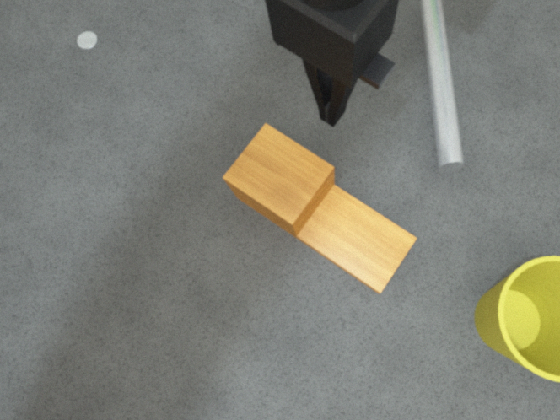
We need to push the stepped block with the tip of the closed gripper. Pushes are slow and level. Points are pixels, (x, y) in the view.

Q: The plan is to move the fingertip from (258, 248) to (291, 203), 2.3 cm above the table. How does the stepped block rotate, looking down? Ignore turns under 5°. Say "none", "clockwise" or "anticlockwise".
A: none
